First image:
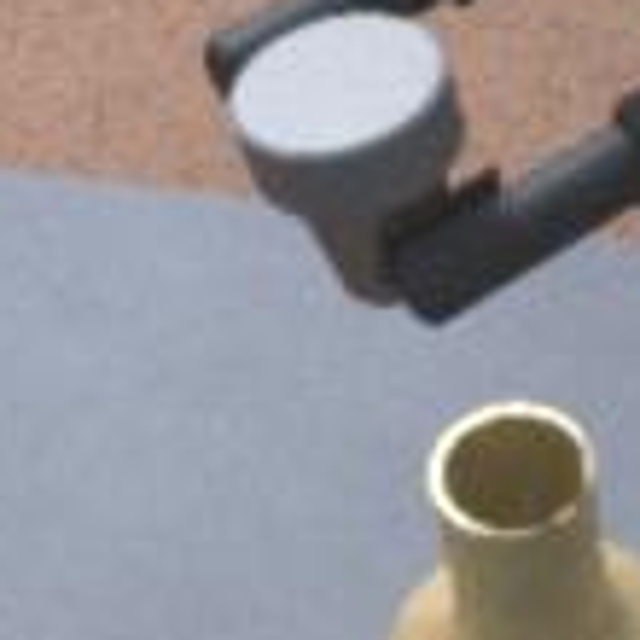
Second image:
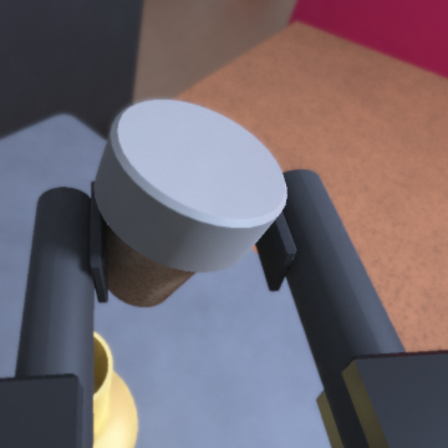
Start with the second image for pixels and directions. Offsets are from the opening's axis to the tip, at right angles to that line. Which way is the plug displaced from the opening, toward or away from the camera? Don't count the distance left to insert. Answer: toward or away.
away
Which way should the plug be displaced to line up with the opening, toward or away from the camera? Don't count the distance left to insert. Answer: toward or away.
toward
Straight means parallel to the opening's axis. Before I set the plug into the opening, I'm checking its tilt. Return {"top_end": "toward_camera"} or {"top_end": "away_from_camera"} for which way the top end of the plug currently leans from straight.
{"top_end": "away_from_camera"}
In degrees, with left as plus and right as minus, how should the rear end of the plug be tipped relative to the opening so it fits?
+12°
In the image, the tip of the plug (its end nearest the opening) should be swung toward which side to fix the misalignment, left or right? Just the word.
right
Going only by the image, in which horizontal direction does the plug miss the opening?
Rightward
